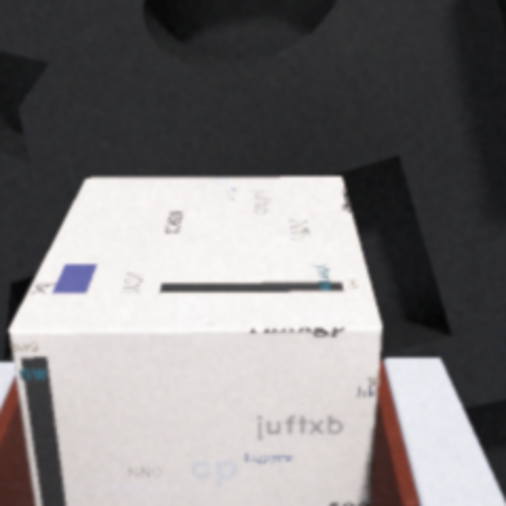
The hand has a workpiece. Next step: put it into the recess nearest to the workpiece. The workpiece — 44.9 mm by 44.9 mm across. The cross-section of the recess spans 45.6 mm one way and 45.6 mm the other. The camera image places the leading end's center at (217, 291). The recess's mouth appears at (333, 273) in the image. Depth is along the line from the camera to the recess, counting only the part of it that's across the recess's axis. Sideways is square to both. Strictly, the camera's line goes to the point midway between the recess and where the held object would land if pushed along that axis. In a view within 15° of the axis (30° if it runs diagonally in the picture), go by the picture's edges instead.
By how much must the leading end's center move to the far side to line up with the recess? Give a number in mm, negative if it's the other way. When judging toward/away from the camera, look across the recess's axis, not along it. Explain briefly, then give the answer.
Leading end at (217, 291), recess at (333, 273)
Gap along the axis ≈ 48.9 mm
Pushed straight in, it lands at (266, 223)
Its miss has a component of 12.0 px to the near side
Scale that way ≈ 3.98 px/mm
Offset = 12.0 / 3.98 = 3.0 mm
Answer: 3.0

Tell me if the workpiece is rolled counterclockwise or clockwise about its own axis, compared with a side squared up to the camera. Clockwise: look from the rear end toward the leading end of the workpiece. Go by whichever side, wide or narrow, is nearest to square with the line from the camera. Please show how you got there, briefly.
Across its leading end, its midline runs from (97, 292) to (337, 290)
Square to the camera, that would run from (97, 281) to (336, 301)
So it's rolled about 6° counterclockwise
Answer: Counterclockwise

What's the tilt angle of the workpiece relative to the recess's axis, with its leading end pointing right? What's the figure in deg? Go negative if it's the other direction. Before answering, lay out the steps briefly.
Leading end at (217, 291)
50 mm back along its center line: (205, 448)
If it were straight, that would be at (130, 412)
The difference has a component of 82.1 px right
At about 7.26 px/mm, that's 82.1 / 7.26 = 11.3 mm
Its rear end leans asin(11.3 / 50) = 13° that way, so its leading end points left
Answer: -13

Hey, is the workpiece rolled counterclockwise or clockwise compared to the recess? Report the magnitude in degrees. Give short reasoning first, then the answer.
Across its leading end, its midline runs from (97, 292) to (337, 290)
Matched to the recess, that would run from (108, 327) to (331, 254)
So it's rolled about 19° clockwise
Answer: Clockwise, 19°

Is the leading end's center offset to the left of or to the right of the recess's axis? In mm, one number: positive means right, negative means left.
-19.6

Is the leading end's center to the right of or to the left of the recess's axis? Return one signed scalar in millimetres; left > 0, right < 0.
19.6

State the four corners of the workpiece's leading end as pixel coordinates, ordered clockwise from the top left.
(86, 178), (341, 176), (333, 392), (107, 394)

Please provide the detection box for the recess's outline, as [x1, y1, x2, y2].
[214, 155, 452, 378]

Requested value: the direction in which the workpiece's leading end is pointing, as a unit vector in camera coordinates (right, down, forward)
[-0.02, -0.45, 0.89]

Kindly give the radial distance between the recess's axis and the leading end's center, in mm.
19.9 mm
